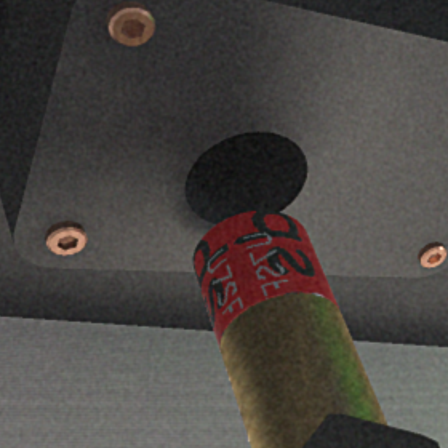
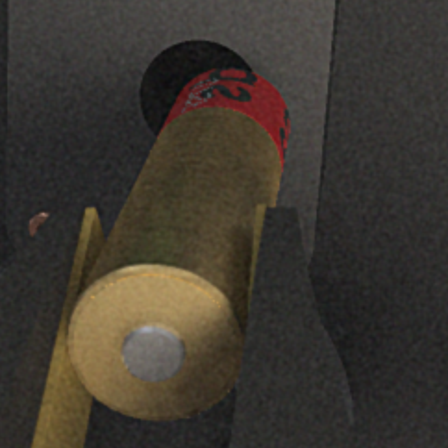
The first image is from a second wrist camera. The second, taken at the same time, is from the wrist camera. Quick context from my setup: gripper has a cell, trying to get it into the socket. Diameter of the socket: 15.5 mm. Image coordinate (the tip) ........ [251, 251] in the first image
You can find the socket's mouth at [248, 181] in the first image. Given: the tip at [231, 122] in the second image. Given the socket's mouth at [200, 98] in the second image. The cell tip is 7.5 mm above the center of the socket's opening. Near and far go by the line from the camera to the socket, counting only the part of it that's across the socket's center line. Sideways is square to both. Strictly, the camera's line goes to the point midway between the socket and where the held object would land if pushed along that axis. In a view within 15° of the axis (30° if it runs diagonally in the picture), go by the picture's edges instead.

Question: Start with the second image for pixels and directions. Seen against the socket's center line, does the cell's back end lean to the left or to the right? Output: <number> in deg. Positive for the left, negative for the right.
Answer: -1.7
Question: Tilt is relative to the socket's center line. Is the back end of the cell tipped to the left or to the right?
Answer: right
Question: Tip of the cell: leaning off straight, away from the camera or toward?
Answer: Toward
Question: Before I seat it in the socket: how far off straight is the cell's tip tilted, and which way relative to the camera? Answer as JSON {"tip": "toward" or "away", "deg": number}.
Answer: {"tip": "toward", "deg": 2.9}
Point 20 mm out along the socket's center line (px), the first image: [303, 296]
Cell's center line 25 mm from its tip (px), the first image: [310, 410]
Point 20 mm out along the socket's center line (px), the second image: [172, 149]
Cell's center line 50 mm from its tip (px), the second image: [154, 347]
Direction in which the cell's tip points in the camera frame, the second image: [-0.01, -0.31, 0.95]
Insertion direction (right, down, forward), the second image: [0.00, -0.26, 0.97]
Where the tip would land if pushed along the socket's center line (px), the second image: [239, 105]
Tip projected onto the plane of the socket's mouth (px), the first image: [232, 210]
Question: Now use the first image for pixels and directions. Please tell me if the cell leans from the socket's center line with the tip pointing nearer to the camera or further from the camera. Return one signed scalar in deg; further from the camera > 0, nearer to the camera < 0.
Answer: +1.5
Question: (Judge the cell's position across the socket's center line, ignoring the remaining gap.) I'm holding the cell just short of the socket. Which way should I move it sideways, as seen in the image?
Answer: Right.
